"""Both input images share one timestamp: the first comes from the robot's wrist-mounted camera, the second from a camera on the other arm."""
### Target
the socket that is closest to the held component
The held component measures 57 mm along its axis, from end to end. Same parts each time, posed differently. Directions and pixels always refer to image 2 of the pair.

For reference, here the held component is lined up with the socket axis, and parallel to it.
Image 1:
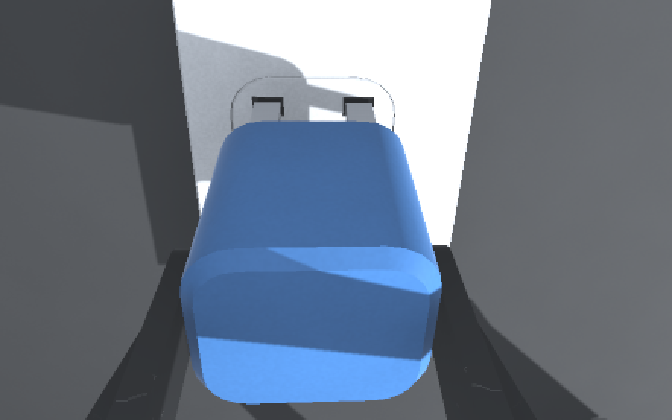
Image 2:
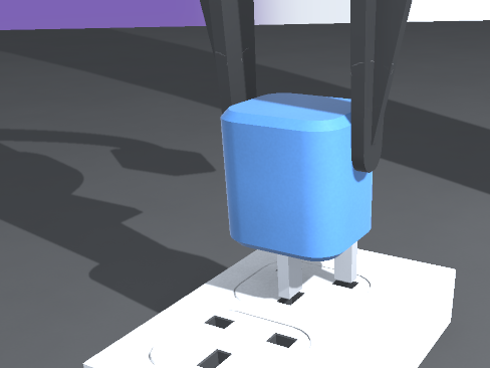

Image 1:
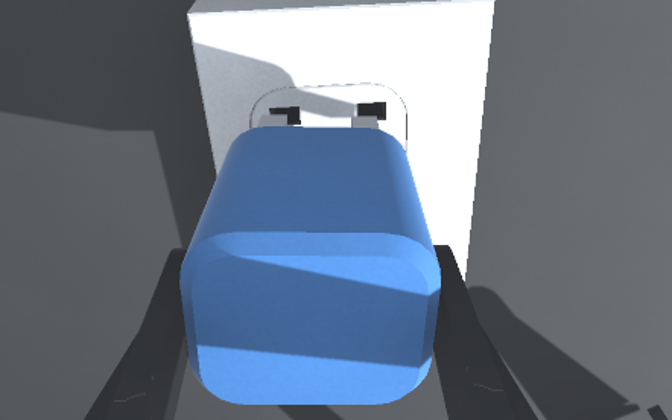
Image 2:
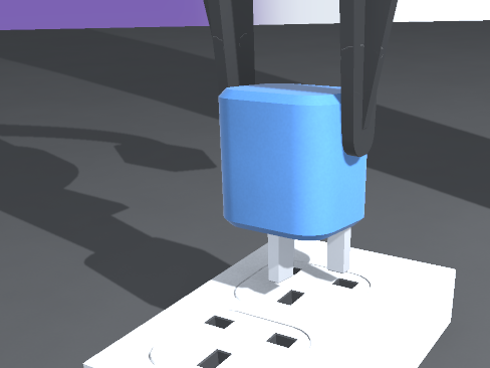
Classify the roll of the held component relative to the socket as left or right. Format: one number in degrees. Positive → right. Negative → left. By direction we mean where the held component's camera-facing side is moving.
-4
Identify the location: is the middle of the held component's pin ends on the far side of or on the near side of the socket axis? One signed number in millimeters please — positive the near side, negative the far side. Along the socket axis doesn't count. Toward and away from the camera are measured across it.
-1.7
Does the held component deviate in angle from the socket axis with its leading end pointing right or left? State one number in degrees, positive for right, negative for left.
-2
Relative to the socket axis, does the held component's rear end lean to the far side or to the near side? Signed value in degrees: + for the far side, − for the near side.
5
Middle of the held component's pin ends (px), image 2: (294, 272)
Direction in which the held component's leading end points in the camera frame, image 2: [-0.02, 0.92, 0.39]

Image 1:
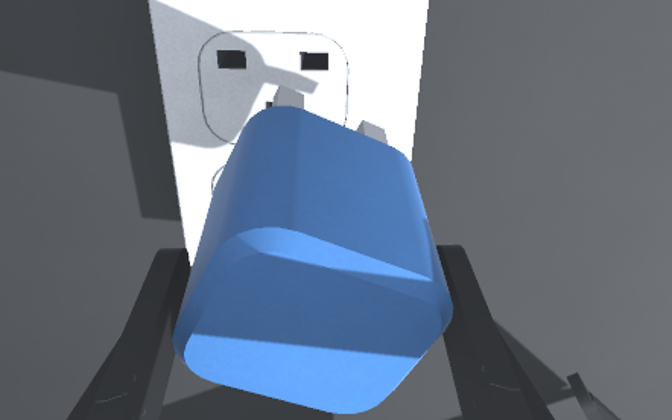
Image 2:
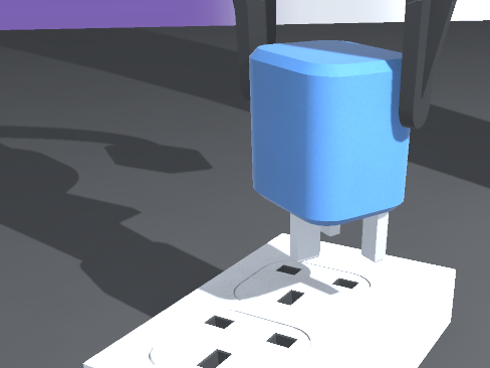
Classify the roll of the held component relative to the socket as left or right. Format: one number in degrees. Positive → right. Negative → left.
-25
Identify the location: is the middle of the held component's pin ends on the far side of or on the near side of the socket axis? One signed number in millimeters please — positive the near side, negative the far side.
10.2
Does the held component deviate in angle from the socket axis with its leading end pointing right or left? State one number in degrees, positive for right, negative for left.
-2
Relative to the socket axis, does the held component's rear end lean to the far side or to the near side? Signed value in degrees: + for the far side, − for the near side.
-1
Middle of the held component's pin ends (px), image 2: (325, 252)
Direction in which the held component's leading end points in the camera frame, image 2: [-0.02, 0.87, 0.49]
